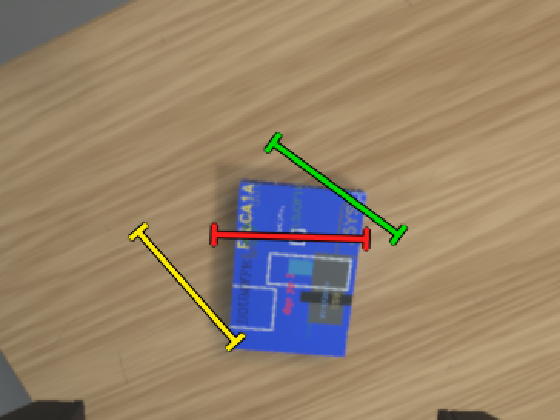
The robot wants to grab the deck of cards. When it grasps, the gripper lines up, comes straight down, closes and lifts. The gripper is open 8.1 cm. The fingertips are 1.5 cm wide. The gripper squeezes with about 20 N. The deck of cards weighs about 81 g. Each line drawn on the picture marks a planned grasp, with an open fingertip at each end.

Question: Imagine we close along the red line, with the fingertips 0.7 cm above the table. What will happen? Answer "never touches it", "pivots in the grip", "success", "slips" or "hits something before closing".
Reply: success
